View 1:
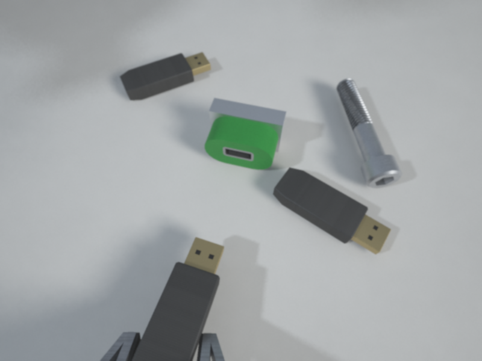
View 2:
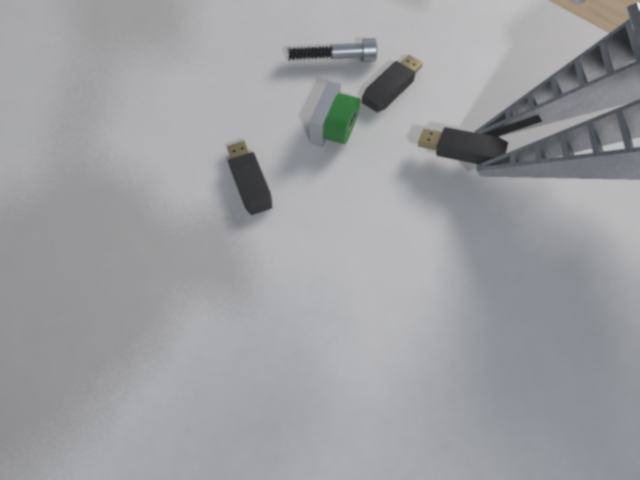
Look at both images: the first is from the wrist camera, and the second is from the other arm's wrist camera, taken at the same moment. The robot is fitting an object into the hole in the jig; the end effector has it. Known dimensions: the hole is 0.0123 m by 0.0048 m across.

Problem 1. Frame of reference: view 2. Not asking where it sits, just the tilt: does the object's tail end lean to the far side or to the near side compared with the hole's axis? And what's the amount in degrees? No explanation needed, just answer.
Near side, 8 deg
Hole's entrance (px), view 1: (238, 154)
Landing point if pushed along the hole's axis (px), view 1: (238, 154)
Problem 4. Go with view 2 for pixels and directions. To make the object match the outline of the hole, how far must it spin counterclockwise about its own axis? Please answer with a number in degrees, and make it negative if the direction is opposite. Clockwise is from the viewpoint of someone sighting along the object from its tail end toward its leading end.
4
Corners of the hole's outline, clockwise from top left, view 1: (225, 148), (251, 153), (251, 159), (225, 154)
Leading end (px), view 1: (209, 243)
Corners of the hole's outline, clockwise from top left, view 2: (355, 109), (355, 115), (349, 129), (349, 124)
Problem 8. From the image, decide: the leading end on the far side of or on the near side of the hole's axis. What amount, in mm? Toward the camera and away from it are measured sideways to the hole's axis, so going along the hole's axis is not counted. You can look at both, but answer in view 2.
Far side, 0.1 mm
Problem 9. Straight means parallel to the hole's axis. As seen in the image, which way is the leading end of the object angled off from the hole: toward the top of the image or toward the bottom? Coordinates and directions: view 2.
bottom
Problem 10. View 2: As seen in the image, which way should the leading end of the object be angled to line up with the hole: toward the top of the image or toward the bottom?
top
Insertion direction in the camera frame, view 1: [0.25, -0.85, 0.46]
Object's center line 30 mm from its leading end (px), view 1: (178, 322)
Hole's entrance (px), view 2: (352, 119)
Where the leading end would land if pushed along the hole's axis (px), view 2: (352, 119)
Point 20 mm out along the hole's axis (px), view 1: (226, 191)
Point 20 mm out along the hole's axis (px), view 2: (383, 127)
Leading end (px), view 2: (420, 137)
